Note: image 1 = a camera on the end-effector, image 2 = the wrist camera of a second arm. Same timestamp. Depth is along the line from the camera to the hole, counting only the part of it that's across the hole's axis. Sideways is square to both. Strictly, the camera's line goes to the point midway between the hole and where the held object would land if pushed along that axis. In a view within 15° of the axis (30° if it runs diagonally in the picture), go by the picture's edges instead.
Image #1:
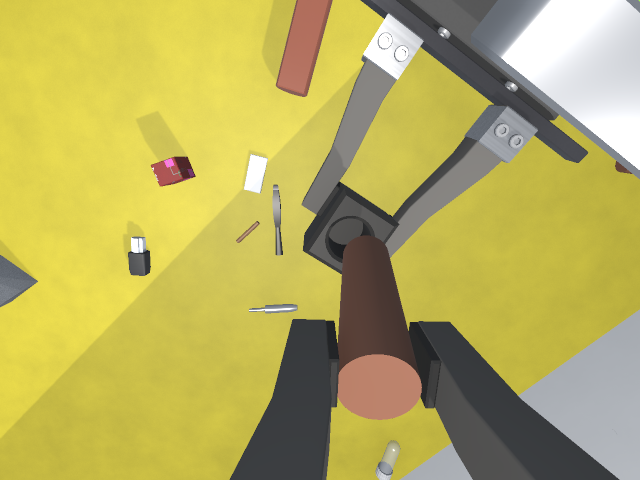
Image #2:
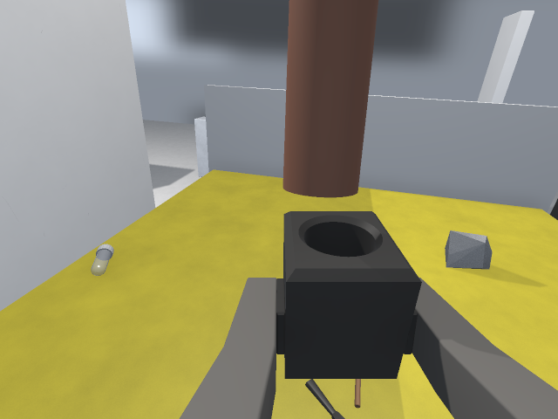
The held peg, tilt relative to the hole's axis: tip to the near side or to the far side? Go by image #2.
Near side
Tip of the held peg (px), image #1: (365, 256)
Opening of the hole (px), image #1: (350, 240)
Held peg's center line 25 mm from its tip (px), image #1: (368, 286)
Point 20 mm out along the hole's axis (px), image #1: (355, 253)
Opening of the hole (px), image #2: (339, 233)
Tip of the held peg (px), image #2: (319, 188)
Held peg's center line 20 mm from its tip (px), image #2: (325, 105)
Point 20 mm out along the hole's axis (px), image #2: (346, 162)
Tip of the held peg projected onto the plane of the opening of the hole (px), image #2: (317, 233)
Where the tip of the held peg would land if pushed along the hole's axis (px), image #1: (361, 247)
